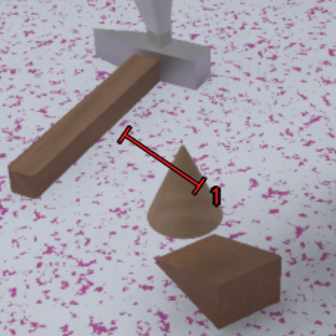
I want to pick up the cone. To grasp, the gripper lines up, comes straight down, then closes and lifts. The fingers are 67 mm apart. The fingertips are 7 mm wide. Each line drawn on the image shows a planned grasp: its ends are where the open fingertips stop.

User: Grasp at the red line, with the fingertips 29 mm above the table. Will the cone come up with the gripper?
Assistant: Yes.
